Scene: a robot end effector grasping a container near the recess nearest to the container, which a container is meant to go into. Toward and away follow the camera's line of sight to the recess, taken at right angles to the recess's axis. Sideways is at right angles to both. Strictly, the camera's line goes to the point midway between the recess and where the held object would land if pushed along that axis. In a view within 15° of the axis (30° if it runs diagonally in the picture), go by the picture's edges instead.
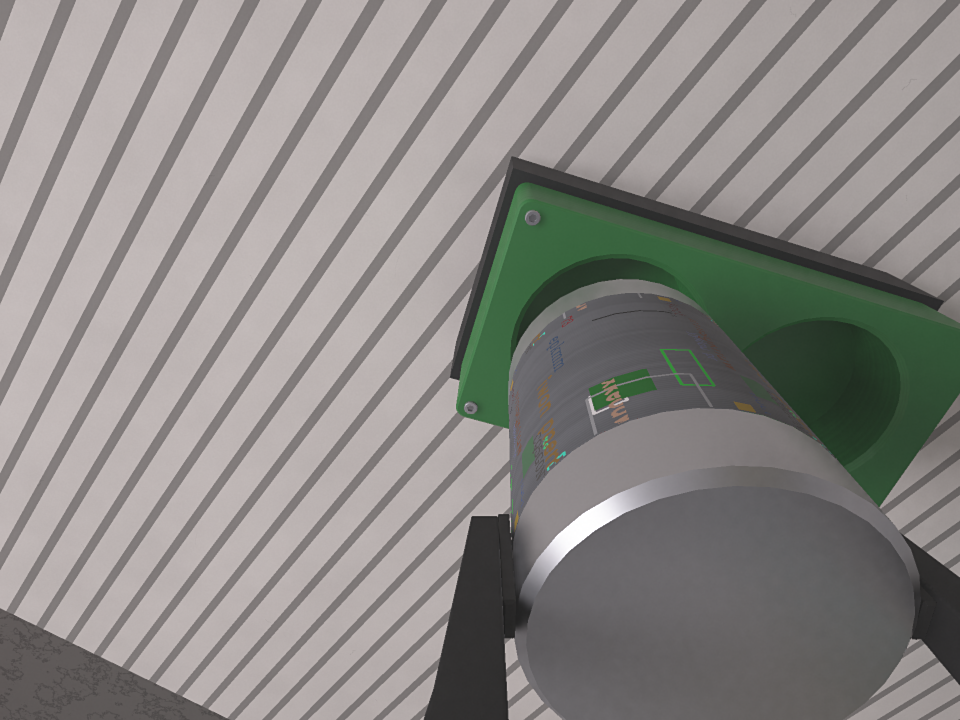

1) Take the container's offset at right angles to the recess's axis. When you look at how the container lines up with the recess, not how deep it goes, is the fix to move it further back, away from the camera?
Yes

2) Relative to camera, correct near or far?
Far

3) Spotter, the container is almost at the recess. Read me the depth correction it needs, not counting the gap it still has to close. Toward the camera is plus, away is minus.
-6.9 mm

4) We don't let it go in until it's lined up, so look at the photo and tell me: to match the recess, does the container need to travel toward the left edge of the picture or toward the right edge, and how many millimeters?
Toward the right edge, 1.7 mm
